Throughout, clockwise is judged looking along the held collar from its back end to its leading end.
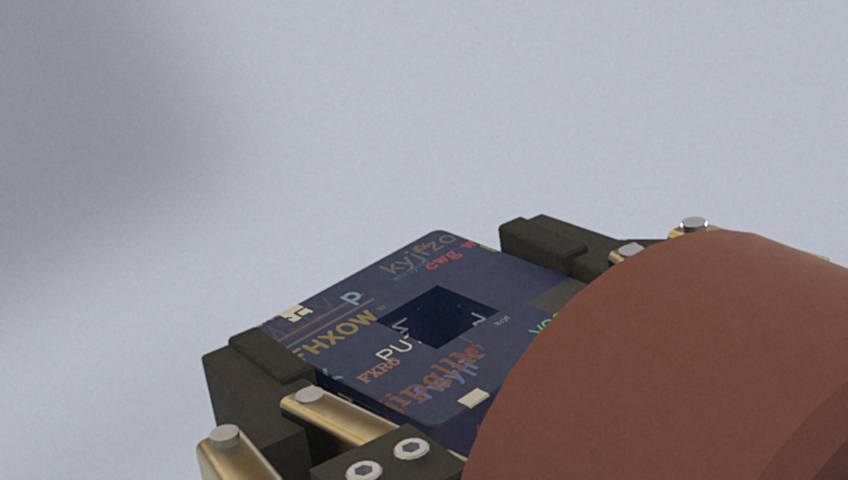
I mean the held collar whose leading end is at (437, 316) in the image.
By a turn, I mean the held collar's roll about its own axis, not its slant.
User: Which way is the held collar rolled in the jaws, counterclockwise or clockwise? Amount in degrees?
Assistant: Clockwise, 9.9 degrees
